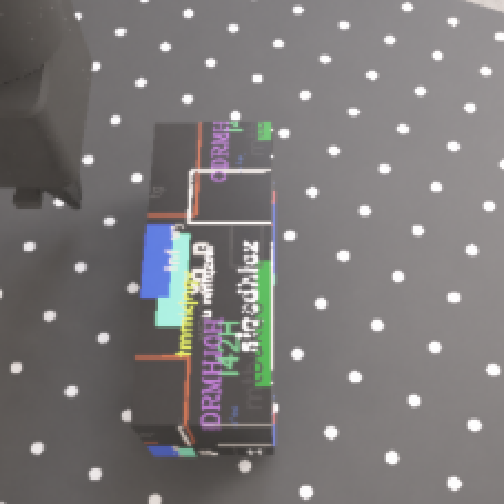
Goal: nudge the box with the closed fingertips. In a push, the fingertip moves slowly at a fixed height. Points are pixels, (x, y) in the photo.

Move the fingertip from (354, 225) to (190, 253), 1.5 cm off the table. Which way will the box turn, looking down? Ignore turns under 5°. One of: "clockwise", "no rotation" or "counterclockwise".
counterclockwise
